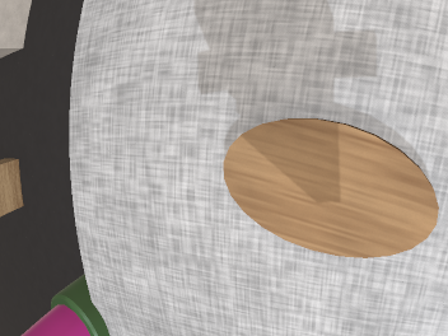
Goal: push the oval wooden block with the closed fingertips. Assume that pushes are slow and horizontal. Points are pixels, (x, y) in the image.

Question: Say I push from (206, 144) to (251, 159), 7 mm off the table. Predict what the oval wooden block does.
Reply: It slides along with almost no turn.
